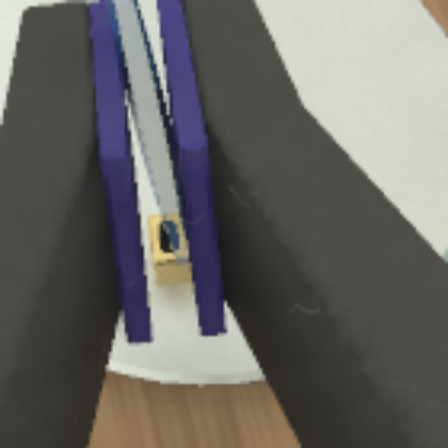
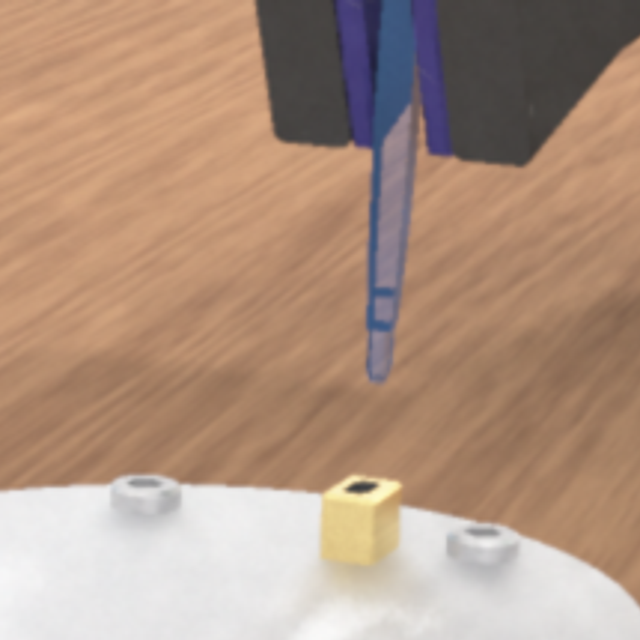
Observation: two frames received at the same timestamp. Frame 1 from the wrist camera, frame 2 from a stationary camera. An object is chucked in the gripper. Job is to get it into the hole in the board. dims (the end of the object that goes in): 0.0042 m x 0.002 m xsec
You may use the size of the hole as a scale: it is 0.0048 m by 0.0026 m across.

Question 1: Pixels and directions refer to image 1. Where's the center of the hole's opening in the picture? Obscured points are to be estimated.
[168, 236]
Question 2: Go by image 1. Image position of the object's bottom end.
[182, 255]
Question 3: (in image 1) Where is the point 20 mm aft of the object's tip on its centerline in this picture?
[161, 167]
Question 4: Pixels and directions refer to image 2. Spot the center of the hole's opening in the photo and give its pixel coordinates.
[361, 487]
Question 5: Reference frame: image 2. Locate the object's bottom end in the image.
[378, 379]
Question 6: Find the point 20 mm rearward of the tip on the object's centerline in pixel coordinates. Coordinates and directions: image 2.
[394, 154]
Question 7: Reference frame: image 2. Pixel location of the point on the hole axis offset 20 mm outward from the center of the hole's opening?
[368, 260]
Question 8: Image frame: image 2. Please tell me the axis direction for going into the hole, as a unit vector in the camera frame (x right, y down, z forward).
[-0.07, 0.93, 0.36]
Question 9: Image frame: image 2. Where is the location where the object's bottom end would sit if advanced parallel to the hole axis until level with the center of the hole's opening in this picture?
[375, 466]
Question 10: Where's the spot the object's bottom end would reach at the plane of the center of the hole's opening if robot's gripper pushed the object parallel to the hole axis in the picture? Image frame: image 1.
[186, 286]
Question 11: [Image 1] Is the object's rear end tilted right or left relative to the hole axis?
Left
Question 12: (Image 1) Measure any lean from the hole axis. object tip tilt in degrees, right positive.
3
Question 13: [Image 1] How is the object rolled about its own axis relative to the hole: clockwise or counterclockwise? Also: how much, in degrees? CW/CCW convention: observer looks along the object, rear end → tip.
12 degrees counterclockwise
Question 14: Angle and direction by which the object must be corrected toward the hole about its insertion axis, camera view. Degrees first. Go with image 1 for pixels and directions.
12° clockwise
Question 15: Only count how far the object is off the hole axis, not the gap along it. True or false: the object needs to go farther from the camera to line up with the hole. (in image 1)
True
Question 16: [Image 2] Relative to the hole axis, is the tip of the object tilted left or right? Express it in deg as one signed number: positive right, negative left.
-2
